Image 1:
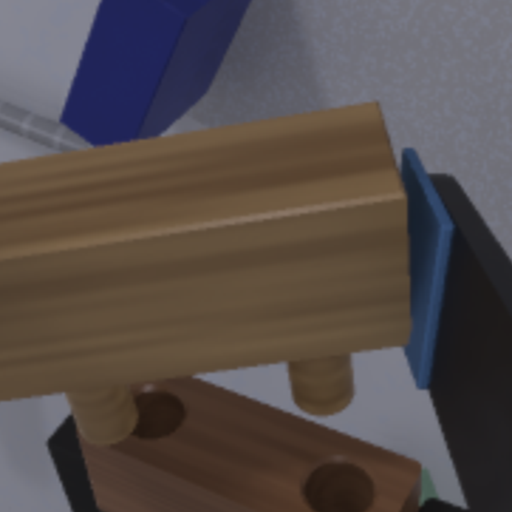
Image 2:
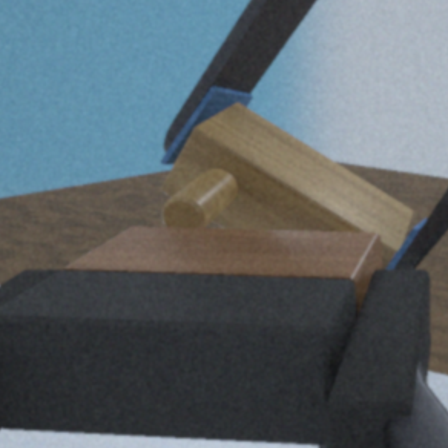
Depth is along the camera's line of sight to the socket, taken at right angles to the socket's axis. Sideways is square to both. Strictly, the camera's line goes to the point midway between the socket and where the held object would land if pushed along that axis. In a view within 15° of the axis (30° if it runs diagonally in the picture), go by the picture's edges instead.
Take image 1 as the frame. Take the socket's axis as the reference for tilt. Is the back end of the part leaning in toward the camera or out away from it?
toward
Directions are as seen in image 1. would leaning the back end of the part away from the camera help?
yes
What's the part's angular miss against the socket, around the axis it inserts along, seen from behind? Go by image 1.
33 degrees counterclockwise
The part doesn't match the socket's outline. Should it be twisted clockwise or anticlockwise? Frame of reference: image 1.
clockwise
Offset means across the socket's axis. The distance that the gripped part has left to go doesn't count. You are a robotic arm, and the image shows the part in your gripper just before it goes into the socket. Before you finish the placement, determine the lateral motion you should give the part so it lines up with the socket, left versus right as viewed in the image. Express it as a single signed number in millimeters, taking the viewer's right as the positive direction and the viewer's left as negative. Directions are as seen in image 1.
+3 mm
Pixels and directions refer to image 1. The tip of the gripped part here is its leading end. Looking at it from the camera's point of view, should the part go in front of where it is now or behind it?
front
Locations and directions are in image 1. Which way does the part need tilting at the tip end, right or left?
Left
